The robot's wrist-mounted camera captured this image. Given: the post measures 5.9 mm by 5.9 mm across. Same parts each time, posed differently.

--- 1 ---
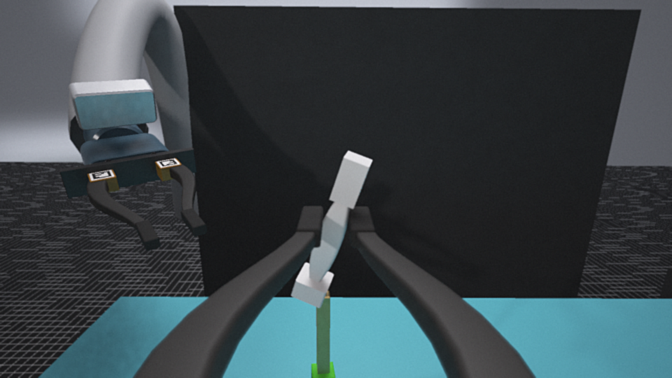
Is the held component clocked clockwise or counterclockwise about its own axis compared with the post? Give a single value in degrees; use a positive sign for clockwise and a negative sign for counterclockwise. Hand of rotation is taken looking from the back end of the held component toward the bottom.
20
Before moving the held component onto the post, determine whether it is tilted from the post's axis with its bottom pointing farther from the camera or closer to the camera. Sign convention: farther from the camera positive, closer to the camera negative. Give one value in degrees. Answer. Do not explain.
12
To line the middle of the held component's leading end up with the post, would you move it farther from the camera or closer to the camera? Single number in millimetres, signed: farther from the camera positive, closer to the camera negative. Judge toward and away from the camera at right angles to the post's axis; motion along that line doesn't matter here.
3.5
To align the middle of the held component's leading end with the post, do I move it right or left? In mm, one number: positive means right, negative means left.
5.8
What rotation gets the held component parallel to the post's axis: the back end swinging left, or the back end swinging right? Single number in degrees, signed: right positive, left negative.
-16
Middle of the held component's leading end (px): [309, 292]
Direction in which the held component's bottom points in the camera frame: [-0.29, 0.85, 0.43]

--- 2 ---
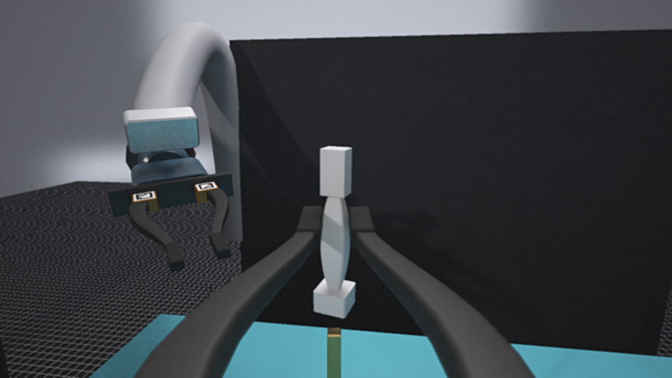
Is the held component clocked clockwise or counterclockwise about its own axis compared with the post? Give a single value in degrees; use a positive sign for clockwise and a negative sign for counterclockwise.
21
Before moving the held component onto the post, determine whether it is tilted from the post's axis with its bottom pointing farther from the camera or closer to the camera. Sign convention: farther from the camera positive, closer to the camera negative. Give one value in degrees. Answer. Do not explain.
2
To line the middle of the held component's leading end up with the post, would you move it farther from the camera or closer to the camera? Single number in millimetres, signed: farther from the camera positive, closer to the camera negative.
-1.7
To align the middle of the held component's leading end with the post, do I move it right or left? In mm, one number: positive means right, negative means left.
-0.2
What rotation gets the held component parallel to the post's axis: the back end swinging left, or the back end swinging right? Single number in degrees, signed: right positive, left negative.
0
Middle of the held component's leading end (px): [334, 306]
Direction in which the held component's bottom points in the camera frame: [-0.01, 0.97, 0.24]

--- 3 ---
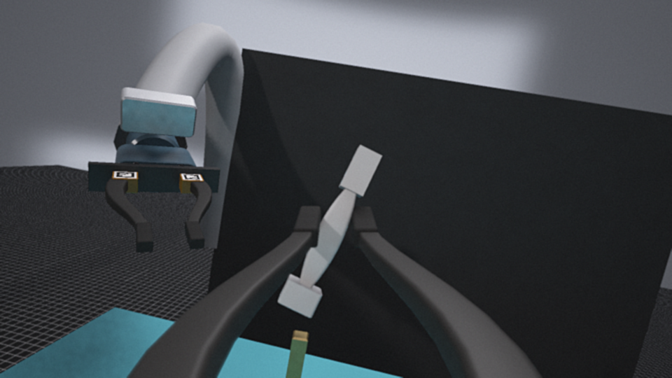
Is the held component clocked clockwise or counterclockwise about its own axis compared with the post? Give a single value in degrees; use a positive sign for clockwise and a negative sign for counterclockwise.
0
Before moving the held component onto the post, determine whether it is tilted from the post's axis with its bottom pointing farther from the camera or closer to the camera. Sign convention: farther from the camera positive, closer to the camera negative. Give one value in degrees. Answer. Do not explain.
-13
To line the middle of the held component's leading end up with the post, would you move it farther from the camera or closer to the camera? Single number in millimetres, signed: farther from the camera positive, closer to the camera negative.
1.8
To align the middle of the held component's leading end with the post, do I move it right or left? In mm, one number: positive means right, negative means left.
4.1
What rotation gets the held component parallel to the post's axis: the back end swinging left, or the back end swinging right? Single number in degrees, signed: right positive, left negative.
-16
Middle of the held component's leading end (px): [294, 306]
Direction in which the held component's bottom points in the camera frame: [-0.44, 0.89, -0.11]

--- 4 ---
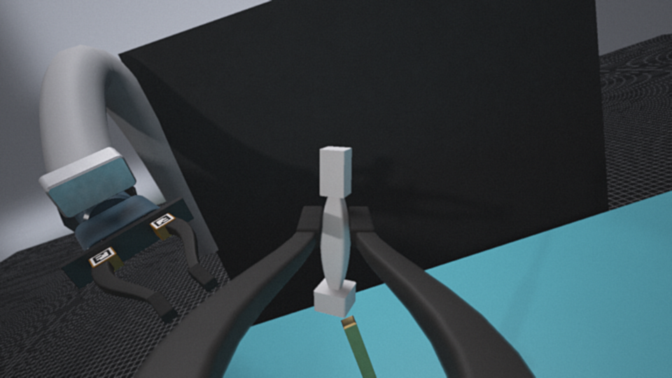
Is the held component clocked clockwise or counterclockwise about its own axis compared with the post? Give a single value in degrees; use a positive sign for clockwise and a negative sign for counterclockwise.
34
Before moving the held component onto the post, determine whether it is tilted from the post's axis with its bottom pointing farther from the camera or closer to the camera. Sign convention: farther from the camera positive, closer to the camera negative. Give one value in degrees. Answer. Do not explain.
-1
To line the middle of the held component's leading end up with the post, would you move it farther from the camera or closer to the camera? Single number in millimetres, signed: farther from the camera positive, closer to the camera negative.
0.1
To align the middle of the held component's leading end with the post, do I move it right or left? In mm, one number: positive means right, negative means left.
2.7
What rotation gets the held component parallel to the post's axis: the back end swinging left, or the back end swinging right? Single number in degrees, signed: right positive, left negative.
-19
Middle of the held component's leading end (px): [335, 305]
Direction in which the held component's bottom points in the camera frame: [0.00, 0.97, 0.25]

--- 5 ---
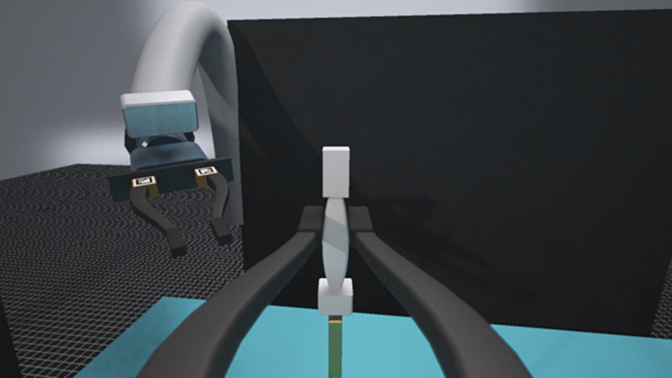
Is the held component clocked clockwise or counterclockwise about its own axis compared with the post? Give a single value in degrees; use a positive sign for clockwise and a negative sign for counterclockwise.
0
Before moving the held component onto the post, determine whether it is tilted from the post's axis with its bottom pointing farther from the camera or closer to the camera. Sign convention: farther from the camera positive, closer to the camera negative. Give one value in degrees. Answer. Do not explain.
0
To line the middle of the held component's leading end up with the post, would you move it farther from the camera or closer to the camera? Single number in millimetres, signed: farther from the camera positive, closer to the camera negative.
0.0
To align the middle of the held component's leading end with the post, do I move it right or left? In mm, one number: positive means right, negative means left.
0.0
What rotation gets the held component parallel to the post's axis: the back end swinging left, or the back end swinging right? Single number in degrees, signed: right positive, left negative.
0
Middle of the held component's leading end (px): [335, 305]
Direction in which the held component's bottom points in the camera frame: [0.00, 0.97, 0.25]

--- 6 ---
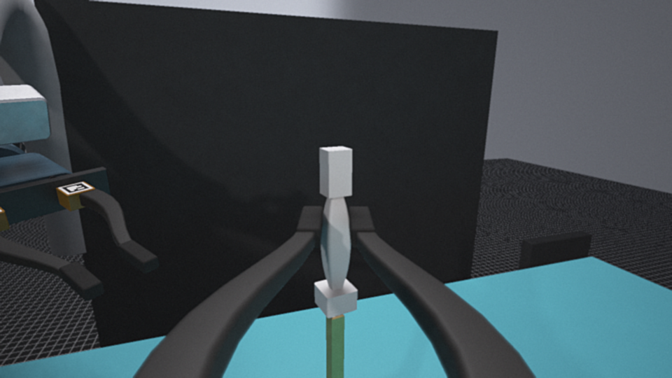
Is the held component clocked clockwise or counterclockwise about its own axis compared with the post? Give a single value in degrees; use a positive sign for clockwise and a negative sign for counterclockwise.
0
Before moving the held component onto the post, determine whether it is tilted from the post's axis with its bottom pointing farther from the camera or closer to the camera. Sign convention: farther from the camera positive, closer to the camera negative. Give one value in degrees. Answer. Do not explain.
0
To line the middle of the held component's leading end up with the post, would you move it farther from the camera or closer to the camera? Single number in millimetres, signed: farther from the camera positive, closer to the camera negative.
0.0
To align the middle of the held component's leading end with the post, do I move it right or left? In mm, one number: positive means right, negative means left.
-0.1
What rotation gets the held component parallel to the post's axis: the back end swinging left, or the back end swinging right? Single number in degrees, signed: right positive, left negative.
0
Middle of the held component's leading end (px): [335, 305]
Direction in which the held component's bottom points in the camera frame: [0.00, 0.97, 0.26]

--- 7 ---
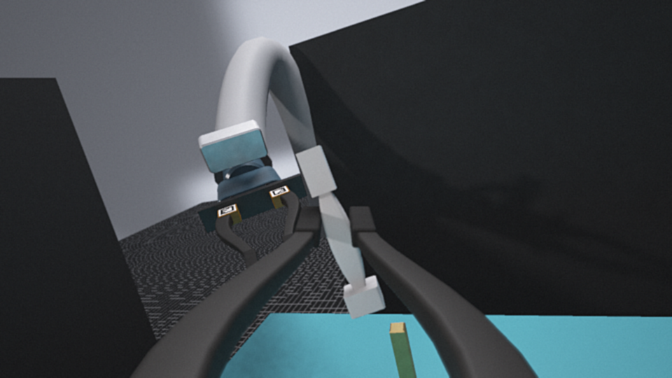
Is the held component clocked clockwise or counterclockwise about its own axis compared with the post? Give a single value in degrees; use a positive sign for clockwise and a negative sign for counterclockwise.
-13
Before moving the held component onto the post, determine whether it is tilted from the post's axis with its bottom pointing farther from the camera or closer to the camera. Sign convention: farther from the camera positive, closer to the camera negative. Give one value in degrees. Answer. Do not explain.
-9
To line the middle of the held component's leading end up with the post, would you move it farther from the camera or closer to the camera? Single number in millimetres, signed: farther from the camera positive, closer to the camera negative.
-4.2
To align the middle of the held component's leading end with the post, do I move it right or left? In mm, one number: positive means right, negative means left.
9.5
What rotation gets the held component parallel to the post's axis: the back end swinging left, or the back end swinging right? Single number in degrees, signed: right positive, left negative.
8
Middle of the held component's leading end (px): [367, 307]
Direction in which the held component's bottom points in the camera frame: [0.35, 0.94, 0.05]

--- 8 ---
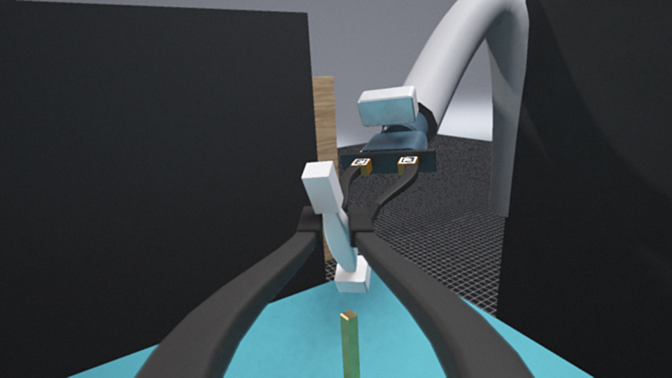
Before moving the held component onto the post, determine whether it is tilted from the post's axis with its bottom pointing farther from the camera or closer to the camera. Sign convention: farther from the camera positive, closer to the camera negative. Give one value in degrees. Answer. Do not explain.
23
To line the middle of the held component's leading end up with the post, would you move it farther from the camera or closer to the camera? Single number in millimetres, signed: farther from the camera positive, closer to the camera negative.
-2.0
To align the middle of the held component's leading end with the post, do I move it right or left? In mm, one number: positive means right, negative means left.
-3.8
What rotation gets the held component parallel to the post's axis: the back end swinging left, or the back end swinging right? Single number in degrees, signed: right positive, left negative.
10
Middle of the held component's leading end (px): [355, 279]
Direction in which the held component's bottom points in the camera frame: [0.23, 0.74, 0.63]
